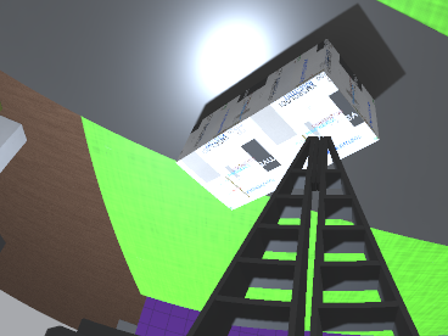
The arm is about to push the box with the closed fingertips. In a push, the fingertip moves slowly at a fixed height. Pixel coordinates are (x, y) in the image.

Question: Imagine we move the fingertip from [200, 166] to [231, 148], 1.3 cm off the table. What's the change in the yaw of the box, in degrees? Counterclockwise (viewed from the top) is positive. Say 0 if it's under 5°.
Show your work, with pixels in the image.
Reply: In the image, it goes mostly right.
The center of mass is at [273, 132]. Projected to the push's height, it's at [275, 124].
The push's line passes through the center of mass.
Pushing right, through the center of mass, slides it with almost no turn.
Answer: 0
